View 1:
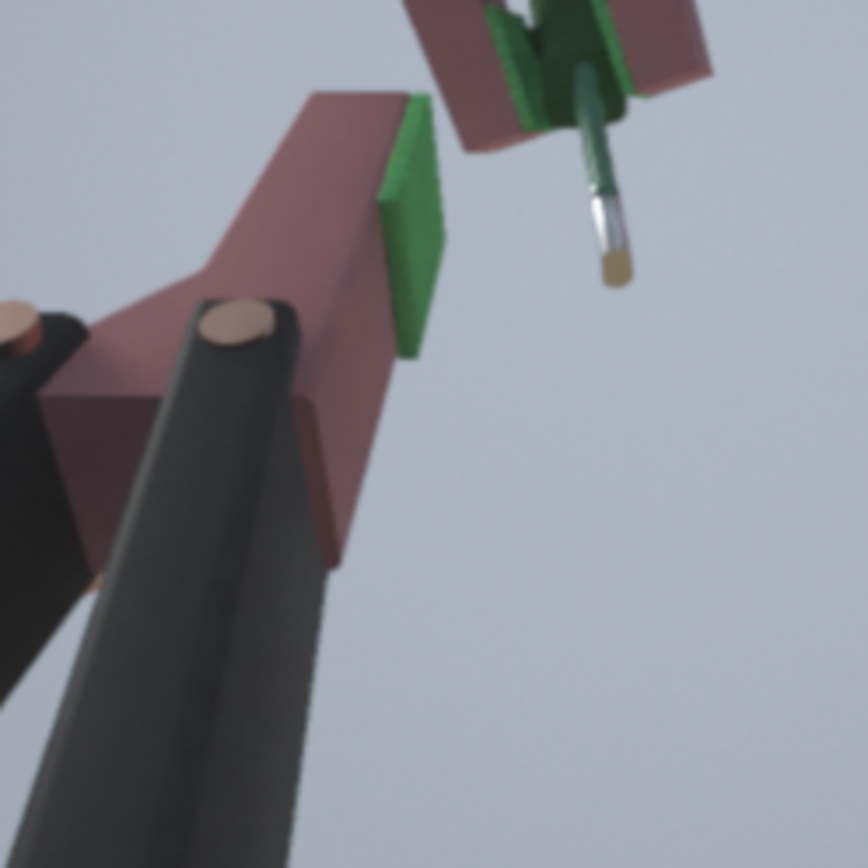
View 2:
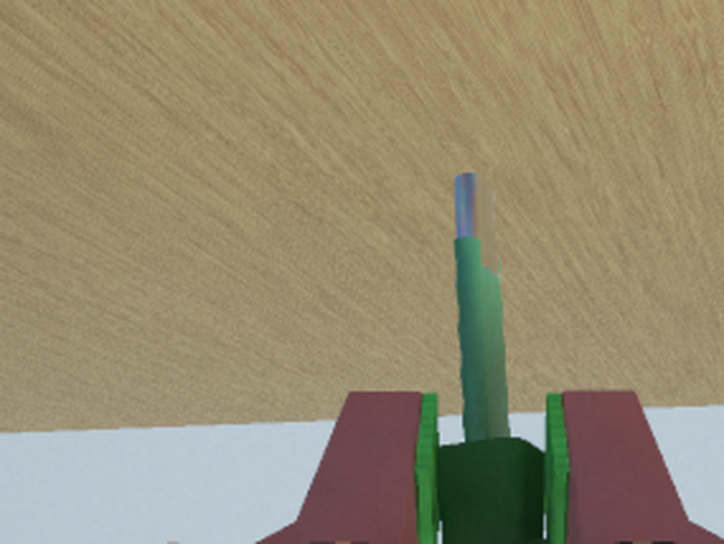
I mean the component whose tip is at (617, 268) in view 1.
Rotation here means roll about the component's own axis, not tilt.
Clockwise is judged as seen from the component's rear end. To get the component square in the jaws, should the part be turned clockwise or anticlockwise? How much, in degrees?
20 degrees clockwise

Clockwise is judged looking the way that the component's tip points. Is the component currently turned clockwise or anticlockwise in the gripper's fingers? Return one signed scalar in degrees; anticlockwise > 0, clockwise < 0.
20

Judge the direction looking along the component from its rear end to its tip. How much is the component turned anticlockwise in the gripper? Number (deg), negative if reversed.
20
